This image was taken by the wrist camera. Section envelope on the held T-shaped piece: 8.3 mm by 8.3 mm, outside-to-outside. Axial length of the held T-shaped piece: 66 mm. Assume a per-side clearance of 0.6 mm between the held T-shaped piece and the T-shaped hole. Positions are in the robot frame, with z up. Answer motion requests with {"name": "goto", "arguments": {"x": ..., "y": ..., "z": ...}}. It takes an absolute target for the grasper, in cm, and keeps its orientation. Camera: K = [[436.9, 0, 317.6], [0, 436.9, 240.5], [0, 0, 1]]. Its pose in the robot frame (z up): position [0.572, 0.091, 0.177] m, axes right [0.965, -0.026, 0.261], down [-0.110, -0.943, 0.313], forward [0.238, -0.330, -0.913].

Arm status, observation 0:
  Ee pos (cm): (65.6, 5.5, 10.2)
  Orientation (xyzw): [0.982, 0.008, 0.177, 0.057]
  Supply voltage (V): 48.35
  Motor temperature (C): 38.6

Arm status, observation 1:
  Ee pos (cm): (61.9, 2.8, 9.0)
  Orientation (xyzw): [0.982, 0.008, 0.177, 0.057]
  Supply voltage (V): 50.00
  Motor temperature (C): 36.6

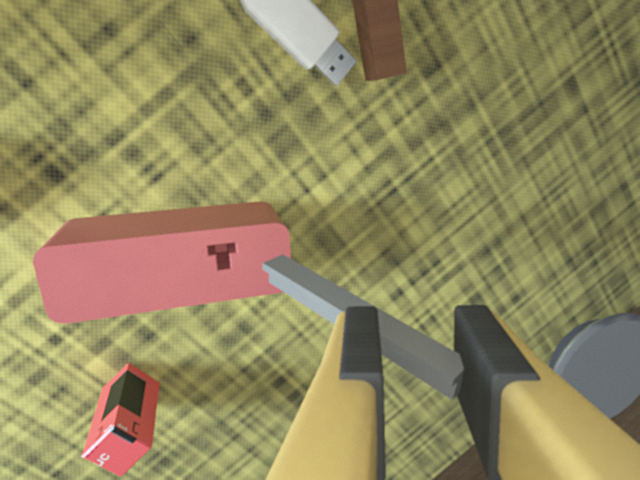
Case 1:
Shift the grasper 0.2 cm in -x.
{"name": "goto", "arguments": {"x": 61.7, "y": 2.8, "z": 9.0}}
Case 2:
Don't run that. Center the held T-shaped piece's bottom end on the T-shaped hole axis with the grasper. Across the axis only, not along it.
{"name": "goto", "arguments": {"x": 60.4, "y": 2.8, "z": 9.0}}
